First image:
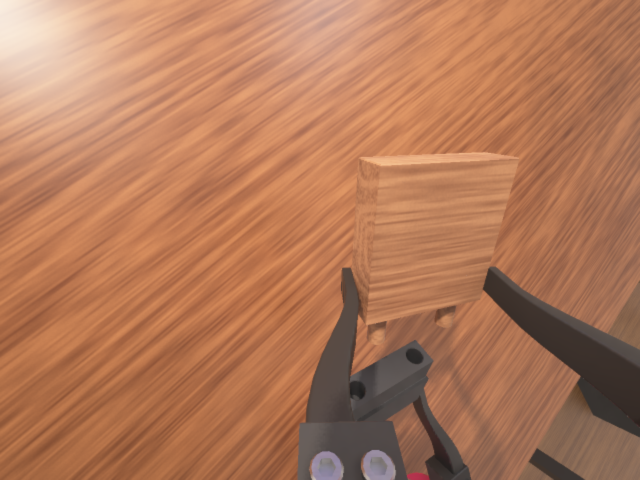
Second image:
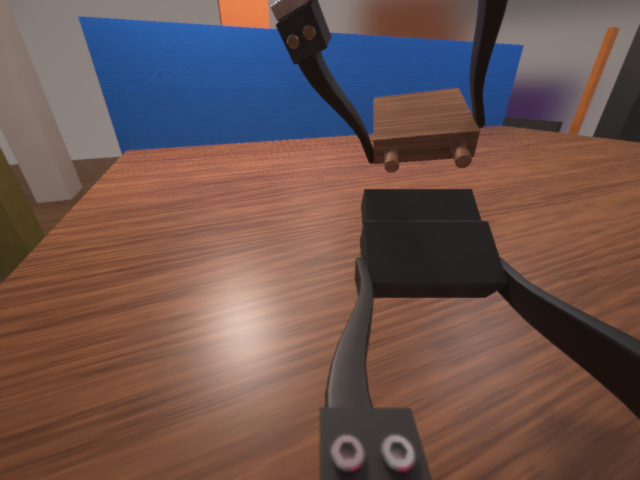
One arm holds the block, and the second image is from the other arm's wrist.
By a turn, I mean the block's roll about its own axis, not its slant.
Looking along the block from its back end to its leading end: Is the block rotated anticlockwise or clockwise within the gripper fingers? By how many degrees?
Anticlockwise, 16°
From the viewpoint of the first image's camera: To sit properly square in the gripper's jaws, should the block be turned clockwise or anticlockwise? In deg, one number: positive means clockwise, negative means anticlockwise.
16
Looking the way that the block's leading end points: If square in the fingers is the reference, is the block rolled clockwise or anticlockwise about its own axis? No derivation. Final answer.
Anticlockwise
